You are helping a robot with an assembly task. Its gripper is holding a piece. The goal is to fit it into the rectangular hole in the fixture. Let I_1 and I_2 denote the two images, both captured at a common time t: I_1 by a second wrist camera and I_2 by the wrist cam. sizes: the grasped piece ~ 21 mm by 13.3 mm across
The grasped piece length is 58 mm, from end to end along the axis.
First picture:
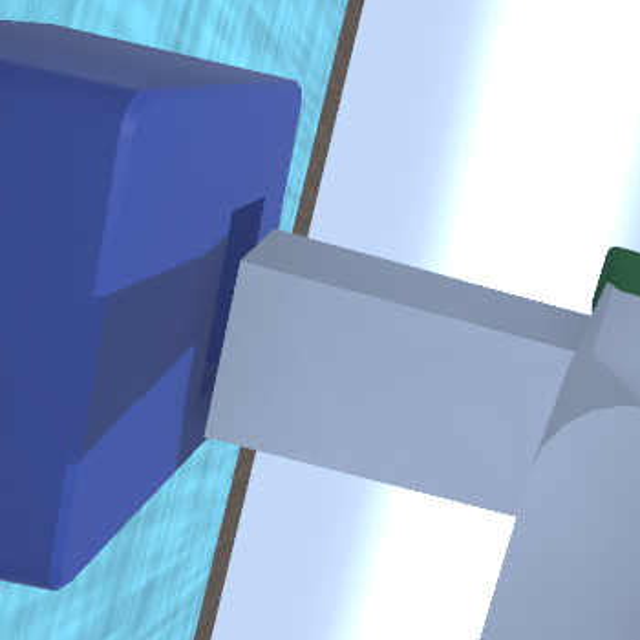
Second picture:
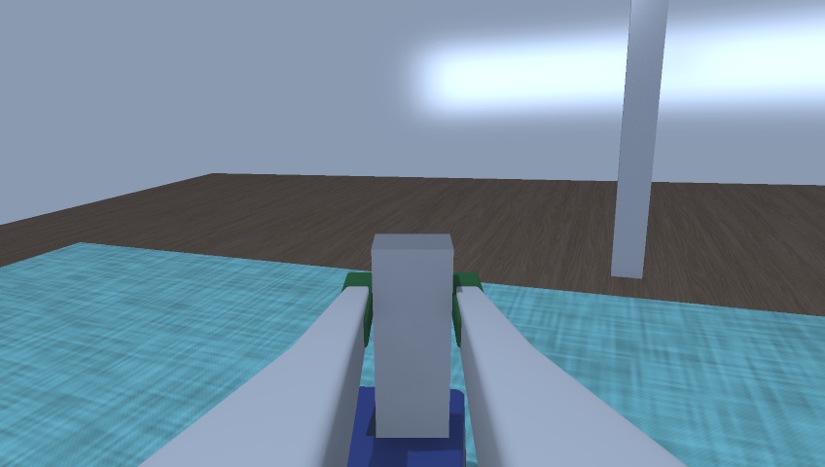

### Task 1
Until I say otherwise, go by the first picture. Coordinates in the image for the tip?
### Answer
(240, 330)
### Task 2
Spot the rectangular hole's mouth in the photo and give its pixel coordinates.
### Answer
(233, 294)
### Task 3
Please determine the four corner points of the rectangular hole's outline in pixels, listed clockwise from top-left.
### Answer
(232, 211), (265, 196), (233, 368), (198, 401)
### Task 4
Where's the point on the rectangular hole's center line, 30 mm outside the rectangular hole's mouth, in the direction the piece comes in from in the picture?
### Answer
(488, 350)
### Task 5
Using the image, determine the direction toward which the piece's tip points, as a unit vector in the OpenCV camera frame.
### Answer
[-0.96, -0.27, -0.08]
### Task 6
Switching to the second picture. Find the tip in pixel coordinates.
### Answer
(412, 422)
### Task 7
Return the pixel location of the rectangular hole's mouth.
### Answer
(404, 421)
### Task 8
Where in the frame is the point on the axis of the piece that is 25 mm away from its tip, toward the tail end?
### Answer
(412, 349)
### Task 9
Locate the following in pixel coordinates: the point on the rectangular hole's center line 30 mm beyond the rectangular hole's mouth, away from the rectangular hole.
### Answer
(398, 335)
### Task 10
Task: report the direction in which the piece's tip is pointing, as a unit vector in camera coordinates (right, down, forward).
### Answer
[0.00, 0.96, 0.29]
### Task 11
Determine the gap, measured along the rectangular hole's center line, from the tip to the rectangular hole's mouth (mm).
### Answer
2.2
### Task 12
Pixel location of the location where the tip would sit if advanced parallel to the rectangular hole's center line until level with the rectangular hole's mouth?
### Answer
(412, 428)
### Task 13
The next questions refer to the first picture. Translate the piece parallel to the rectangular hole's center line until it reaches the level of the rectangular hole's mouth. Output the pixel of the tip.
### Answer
(220, 325)
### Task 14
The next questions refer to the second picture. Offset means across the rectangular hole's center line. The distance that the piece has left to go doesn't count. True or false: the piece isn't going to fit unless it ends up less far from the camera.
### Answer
False
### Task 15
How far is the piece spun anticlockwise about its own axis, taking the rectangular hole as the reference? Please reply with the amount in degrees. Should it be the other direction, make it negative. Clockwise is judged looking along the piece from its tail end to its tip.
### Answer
+7
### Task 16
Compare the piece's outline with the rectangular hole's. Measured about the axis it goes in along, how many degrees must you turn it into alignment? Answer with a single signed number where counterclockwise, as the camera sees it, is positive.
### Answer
-7 degrees
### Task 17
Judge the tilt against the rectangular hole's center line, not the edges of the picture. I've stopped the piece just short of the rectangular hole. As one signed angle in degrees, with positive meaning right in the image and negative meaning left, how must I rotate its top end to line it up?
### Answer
-3°
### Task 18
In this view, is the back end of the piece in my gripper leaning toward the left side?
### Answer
No
